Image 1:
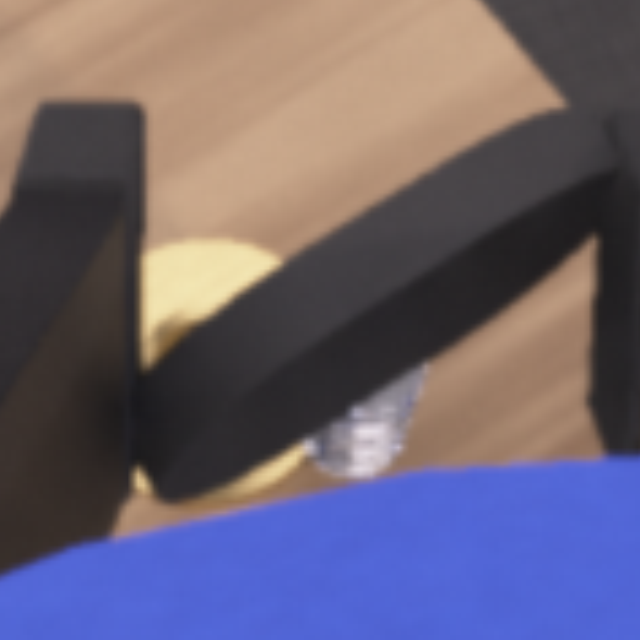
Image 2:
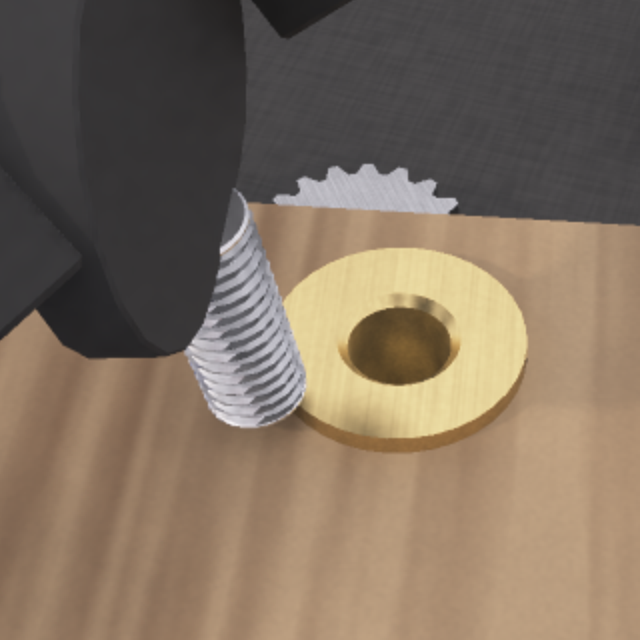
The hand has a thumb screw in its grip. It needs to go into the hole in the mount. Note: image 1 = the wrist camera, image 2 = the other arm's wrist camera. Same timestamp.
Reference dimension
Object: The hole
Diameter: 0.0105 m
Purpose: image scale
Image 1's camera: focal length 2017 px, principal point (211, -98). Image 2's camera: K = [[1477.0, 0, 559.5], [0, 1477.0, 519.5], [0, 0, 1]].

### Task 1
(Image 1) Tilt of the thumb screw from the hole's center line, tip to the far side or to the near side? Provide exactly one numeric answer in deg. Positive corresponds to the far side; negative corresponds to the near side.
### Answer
5
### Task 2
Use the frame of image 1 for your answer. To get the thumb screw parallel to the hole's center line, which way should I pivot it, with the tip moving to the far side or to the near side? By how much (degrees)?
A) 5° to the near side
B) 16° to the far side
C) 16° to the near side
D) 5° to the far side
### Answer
A
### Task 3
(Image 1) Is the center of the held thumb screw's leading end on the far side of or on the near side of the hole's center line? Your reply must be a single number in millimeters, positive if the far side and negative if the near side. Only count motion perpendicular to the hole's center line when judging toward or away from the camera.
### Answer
-9.3
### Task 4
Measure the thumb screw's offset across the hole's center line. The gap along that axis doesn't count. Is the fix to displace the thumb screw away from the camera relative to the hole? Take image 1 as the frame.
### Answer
Yes
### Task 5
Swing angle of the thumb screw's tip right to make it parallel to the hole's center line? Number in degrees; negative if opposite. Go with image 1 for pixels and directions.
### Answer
5
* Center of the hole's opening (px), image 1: (202, 366)
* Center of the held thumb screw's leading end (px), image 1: (351, 425)
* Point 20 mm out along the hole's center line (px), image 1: (177, 289)
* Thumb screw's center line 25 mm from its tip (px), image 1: (368, 351)
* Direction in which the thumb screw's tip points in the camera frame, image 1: [0.00, 0.47, 0.88]
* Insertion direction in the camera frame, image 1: [0.11, 0.53, 0.84]
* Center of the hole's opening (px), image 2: (399, 338)
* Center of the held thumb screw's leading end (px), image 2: (258, 390)
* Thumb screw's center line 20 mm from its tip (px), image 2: (202, 247)
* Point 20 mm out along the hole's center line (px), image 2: (390, 187)
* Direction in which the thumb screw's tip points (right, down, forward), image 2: [0.07, 0.54, 0.84]
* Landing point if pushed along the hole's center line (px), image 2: (259, 394)
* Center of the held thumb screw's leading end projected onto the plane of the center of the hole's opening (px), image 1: (351, 427)
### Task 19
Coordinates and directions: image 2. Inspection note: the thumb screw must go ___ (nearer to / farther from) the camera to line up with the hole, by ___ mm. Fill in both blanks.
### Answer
Farther from, 5.6 mm
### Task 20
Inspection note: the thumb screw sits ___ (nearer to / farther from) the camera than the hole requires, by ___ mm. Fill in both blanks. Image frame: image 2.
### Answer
Nearer to, 5.6 mm
